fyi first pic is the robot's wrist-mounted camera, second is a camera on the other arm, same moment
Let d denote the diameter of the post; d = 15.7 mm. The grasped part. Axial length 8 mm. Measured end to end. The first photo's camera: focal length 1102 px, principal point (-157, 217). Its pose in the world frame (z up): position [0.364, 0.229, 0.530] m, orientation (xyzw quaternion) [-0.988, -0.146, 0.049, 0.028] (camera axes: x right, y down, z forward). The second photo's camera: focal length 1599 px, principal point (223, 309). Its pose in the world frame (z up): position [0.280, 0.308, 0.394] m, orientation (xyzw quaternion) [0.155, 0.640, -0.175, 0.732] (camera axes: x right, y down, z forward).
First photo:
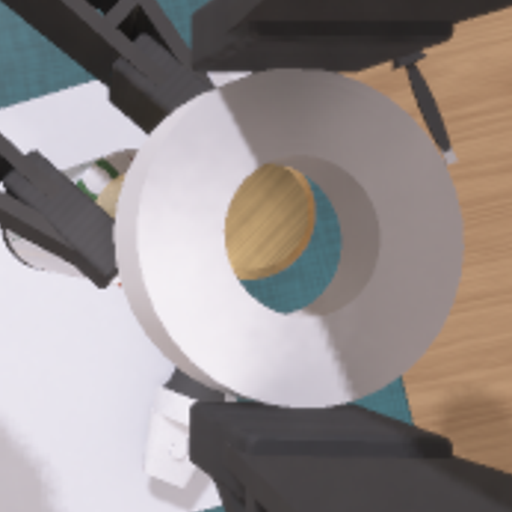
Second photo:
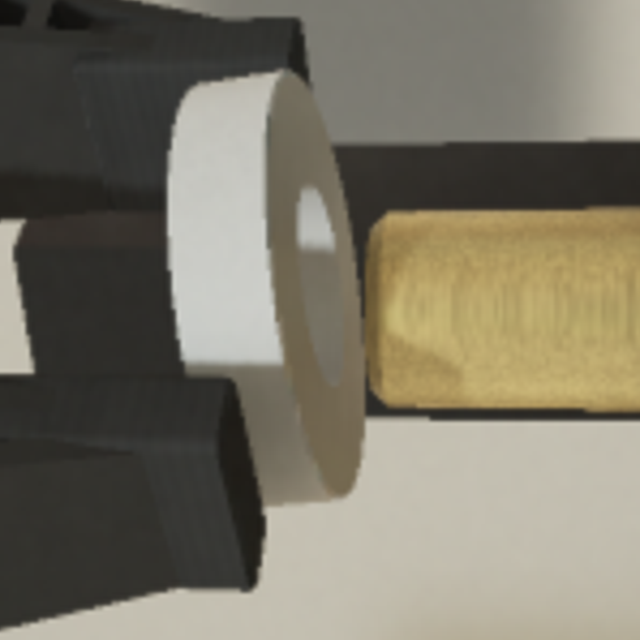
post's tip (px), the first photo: (251, 212)
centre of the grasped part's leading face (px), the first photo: (268, 239)
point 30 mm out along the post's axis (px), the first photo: (365, 205)
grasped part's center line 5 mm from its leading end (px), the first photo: (290, 237)
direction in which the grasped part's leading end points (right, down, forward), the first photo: [-0.08, 0.07, 0.99]
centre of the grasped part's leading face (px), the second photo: (322, 284)
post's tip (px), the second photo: (374, 309)
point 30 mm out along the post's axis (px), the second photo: (20, 309)
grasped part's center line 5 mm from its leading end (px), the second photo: (264, 292)
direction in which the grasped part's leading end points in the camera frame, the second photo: [0.96, -0.12, -0.25]
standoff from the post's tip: 4.6 mm
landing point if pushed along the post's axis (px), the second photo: (377, 284)
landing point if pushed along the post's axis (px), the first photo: (254, 239)
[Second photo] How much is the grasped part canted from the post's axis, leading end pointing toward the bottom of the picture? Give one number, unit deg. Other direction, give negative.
-7
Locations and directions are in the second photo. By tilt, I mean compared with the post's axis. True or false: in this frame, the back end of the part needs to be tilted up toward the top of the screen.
True
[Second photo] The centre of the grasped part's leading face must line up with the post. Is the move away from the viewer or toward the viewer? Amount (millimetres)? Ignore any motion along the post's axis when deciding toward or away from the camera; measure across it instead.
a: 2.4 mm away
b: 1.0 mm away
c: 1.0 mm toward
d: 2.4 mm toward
d
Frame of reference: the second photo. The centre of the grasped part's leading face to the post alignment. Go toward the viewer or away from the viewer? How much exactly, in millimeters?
toward, 2.4 mm
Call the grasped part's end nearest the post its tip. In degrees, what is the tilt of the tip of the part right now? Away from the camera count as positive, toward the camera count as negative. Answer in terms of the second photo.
-3°
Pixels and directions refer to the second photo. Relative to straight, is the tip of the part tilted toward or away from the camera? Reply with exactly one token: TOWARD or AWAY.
TOWARD
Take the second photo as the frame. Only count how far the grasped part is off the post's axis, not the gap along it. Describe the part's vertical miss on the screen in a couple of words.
Too far up
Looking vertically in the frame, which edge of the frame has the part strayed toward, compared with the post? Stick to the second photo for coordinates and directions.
The top edge
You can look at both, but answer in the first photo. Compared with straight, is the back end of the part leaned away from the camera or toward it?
Away from the camera
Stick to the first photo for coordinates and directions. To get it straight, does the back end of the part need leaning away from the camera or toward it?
Toward the camera
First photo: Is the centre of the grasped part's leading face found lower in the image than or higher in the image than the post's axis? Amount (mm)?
lower, 3.1 mm
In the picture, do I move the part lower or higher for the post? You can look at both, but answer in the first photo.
Move it higher in the picture.
